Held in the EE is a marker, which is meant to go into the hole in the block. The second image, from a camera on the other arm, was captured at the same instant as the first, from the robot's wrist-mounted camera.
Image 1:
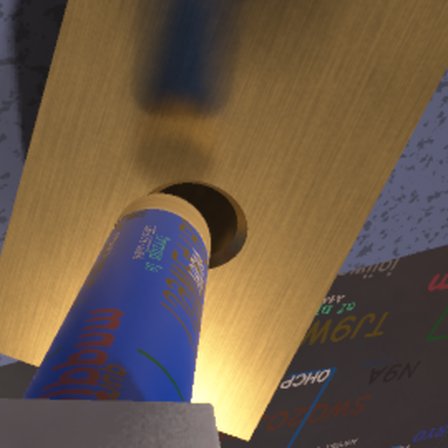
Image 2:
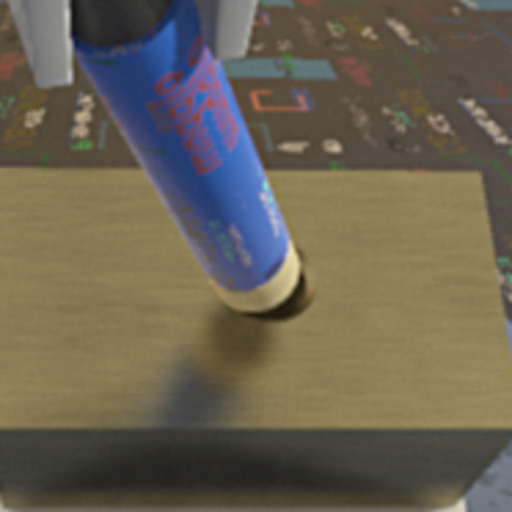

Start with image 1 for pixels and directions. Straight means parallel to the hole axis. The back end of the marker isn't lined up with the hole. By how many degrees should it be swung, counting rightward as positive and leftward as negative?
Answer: +2°
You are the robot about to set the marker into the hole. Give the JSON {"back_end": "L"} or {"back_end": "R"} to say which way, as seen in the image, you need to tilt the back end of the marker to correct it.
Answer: {"back_end": "R"}
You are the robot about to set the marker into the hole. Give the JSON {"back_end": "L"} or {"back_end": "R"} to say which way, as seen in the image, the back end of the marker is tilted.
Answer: {"back_end": "L"}
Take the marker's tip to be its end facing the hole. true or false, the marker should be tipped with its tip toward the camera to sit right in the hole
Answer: true
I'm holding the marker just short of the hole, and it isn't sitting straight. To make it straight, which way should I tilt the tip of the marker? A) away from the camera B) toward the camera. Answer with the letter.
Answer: B
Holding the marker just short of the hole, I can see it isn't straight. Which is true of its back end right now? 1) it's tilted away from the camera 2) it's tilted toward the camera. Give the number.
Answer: 2
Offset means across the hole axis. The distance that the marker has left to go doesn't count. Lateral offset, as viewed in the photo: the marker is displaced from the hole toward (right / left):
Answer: Left
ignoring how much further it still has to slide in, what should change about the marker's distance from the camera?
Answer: make it farther
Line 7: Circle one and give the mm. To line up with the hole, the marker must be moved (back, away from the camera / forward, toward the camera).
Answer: Back, away from the camera, 5 mm
